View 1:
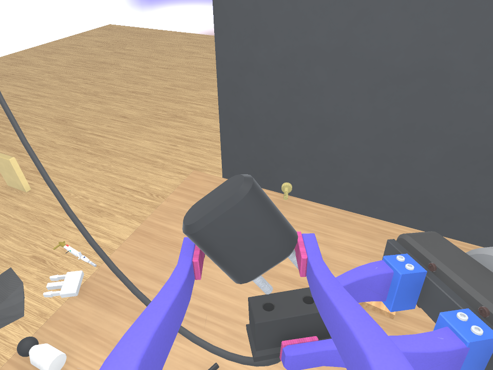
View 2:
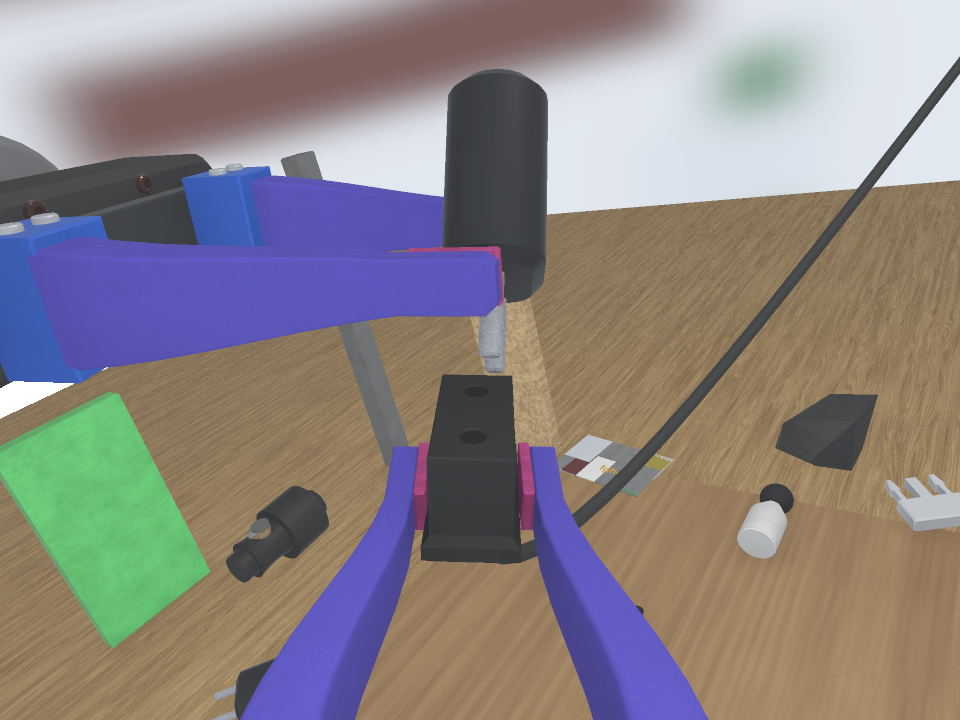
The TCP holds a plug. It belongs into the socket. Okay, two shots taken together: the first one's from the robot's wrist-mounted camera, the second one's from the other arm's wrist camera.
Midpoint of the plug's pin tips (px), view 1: [286, 279]
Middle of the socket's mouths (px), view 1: [288, 302]
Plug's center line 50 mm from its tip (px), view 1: [218, 205]
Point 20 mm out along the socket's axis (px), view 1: [289, 267]
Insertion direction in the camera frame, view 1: [0.05, 0.91, 0.42]
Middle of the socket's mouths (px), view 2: [474, 411]
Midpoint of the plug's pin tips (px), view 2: [492, 364]
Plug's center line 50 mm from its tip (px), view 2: [498, 128]
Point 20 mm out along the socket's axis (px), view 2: [475, 319]
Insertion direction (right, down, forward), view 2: [0.00, 0.91, 0.41]
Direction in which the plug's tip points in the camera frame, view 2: [-0.03, 0.99, -0.16]
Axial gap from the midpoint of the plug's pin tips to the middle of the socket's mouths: 10.4 mm
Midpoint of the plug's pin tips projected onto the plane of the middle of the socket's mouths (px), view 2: [491, 411]
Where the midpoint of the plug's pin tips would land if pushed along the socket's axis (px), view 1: [286, 297]
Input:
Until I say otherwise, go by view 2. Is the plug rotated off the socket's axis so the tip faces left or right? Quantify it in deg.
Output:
Left, 1°
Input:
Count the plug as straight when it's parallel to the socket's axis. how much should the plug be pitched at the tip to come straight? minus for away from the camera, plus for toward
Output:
-33°
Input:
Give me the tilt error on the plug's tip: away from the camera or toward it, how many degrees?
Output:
Toward the camera, 33°
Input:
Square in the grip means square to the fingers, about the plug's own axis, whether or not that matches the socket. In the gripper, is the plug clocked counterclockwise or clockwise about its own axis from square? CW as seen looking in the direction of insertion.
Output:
Counterclockwise
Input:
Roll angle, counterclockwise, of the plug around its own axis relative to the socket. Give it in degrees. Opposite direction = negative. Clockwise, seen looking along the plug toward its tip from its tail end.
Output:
-3
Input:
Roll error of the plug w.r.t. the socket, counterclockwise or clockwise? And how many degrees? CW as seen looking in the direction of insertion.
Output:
Clockwise, 3°
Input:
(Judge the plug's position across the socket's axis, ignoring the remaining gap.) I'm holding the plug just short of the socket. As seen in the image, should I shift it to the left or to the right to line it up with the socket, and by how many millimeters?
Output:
To the left, 3.5 mm
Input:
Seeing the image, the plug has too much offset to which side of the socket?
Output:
The right
